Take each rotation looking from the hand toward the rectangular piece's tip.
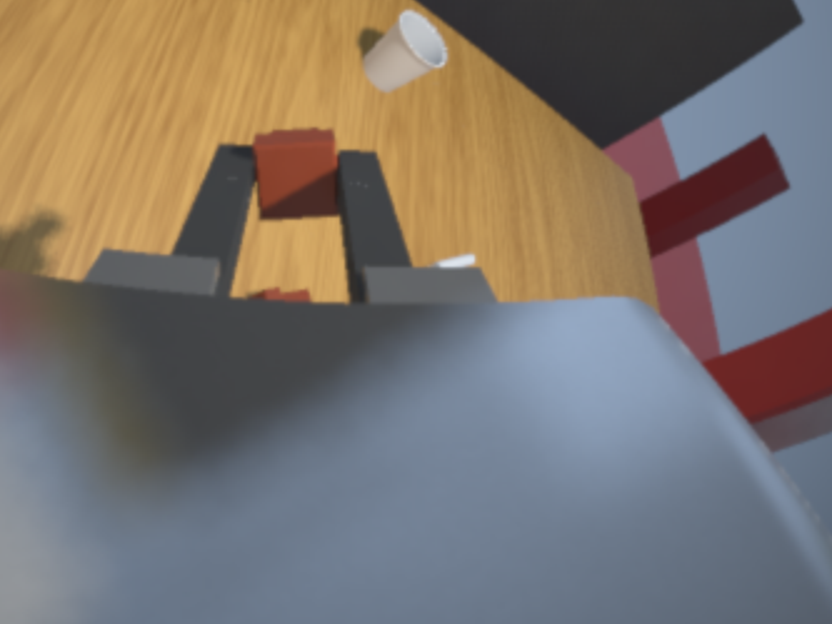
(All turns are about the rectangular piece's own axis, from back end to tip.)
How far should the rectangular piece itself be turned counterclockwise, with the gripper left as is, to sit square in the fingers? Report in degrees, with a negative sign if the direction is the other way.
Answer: -6
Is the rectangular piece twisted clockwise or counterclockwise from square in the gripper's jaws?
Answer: Counterclockwise
